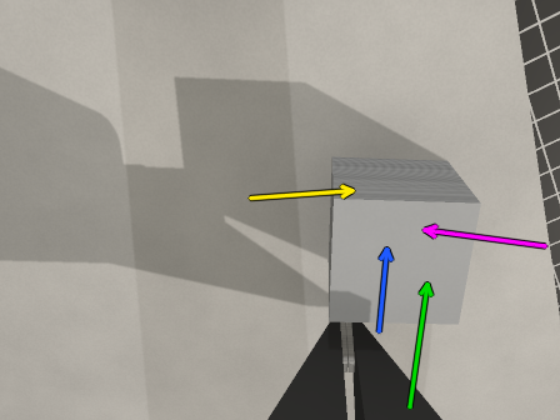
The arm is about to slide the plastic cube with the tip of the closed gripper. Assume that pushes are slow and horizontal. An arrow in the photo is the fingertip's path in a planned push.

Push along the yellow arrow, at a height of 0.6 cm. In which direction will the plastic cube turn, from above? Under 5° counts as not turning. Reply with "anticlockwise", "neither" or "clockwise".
clockwise
